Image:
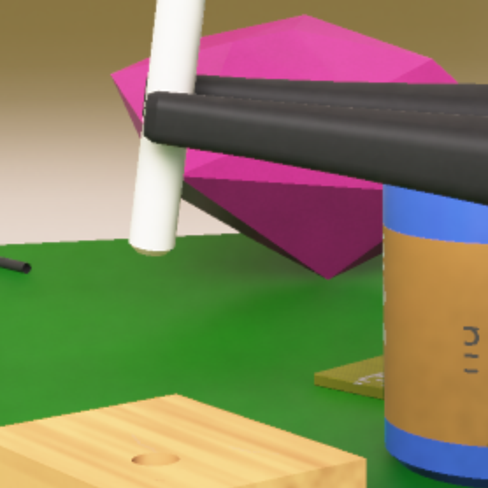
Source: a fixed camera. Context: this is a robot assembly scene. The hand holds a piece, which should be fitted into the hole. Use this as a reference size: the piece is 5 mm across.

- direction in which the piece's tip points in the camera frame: [-0.12, 0.96, 0.25]
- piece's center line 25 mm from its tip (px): (178, 23)
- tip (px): (150, 251)
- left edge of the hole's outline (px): (131, 460)
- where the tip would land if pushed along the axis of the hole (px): (155, 459)
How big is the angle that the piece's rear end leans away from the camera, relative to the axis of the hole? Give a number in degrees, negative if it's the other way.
-7
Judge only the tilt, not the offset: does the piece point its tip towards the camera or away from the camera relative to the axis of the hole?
away
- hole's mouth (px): (155, 459)
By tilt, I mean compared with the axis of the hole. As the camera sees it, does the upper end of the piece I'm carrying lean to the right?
Yes
